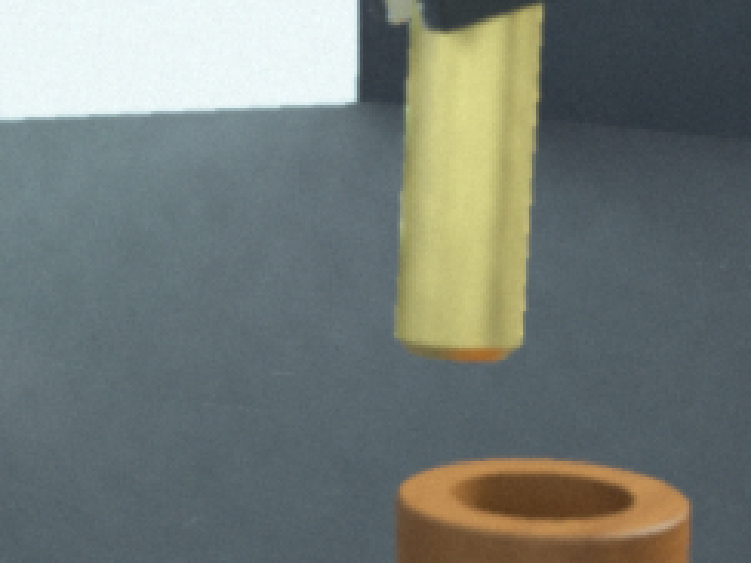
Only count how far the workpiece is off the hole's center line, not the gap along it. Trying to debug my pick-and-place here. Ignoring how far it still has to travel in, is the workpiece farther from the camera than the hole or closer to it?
Farther
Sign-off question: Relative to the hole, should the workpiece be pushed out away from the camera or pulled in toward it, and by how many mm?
In toward the camera, 36.9 mm
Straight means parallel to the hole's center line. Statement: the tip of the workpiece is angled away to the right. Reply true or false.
false
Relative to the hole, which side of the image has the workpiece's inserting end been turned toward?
Left
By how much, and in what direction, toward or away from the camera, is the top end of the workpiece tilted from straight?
4° away from the camera
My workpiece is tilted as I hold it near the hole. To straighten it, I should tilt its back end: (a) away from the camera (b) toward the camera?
b
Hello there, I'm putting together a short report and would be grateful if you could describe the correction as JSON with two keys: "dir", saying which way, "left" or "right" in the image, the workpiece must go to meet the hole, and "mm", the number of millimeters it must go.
{"dir": "right", "mm": 9.9}
